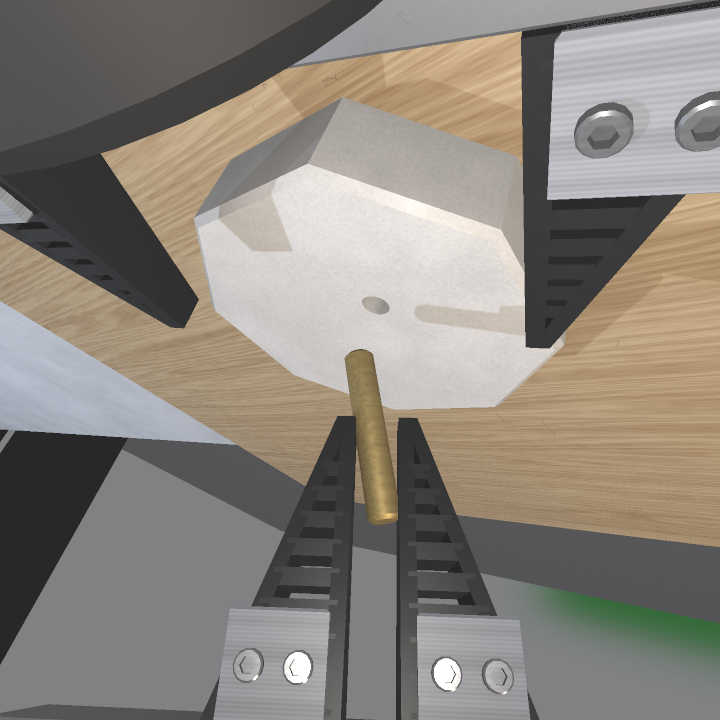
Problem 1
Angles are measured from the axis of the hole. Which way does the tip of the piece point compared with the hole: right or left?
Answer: Left
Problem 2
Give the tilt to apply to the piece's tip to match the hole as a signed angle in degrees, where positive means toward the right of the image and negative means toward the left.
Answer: +24.6°
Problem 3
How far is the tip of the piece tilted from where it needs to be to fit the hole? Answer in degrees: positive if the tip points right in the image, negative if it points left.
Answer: -24.6°
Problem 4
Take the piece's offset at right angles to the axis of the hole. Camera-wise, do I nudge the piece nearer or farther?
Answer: nearer
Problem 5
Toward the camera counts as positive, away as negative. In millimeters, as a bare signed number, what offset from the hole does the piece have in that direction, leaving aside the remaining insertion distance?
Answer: -2.1
